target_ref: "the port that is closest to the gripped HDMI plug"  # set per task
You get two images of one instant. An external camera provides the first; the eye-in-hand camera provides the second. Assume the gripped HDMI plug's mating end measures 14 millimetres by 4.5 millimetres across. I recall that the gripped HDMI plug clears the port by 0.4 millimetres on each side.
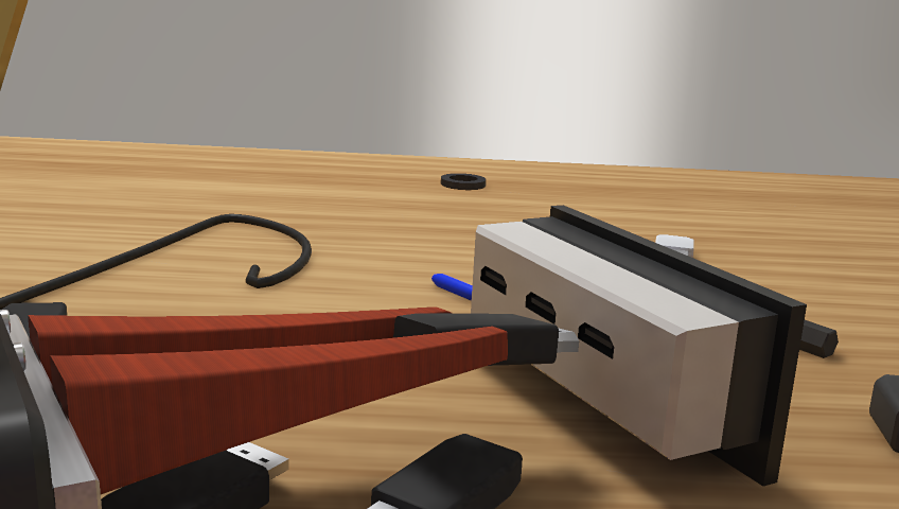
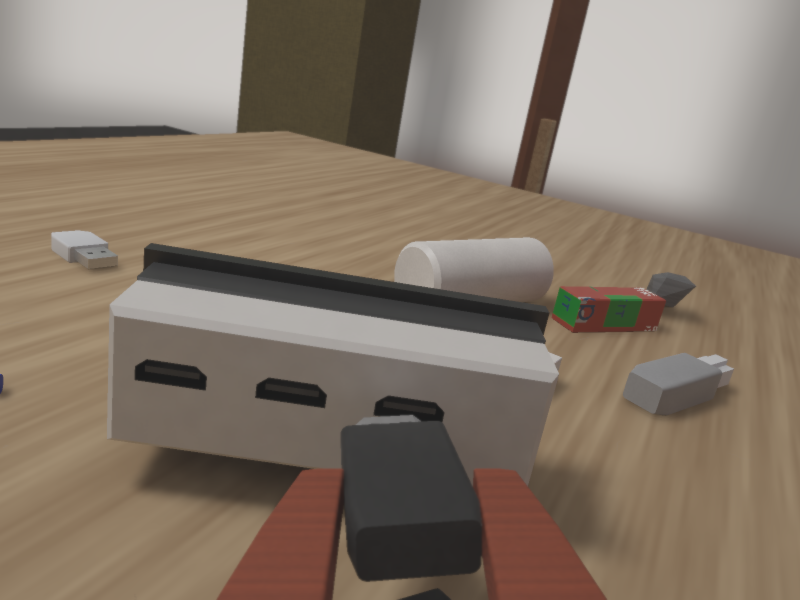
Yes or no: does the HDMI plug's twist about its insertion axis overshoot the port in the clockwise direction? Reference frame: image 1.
No

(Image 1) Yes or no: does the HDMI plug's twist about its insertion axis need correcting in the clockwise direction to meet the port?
Yes

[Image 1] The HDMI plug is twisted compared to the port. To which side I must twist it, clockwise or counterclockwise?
Clockwise

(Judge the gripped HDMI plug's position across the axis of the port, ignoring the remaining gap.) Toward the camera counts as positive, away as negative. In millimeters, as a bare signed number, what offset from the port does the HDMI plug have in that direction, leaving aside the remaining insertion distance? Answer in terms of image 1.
-4.1

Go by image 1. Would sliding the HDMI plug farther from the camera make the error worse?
Yes

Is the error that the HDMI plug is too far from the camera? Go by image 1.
Yes

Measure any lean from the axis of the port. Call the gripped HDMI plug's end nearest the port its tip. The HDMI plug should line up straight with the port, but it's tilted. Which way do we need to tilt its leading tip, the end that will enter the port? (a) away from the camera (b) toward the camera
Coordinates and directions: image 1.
b

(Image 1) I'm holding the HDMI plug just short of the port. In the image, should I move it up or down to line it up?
down

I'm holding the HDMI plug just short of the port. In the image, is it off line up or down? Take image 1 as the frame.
up

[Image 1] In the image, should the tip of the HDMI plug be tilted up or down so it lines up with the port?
up

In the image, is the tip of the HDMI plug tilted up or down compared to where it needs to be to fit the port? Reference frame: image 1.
down
